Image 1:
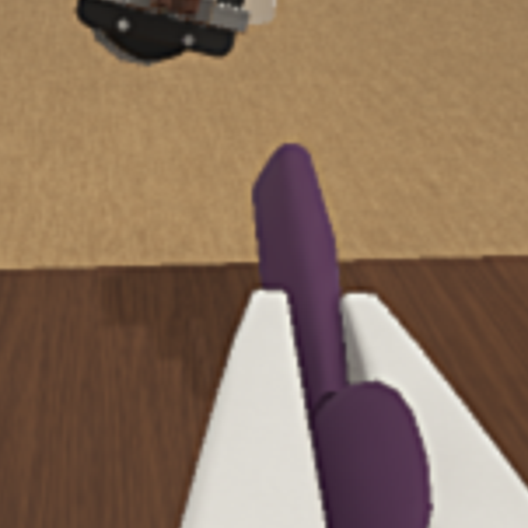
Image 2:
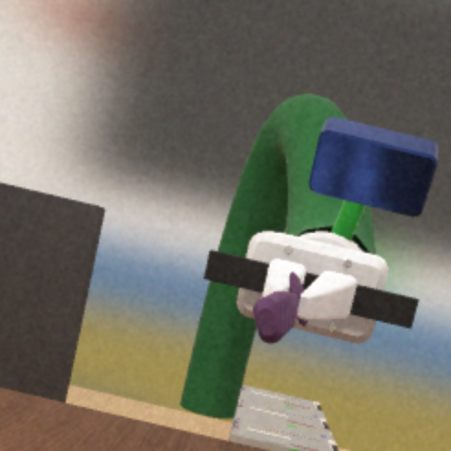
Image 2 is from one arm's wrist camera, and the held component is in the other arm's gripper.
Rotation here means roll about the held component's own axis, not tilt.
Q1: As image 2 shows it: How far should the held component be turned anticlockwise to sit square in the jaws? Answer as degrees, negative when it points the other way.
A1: -27.1
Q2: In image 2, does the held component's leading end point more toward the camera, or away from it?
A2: Toward
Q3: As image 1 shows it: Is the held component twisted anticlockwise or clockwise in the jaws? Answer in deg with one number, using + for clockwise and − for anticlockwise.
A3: 27.1
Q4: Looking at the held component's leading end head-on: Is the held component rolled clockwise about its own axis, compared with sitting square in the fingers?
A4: No
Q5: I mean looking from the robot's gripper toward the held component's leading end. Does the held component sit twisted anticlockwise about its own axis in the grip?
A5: No
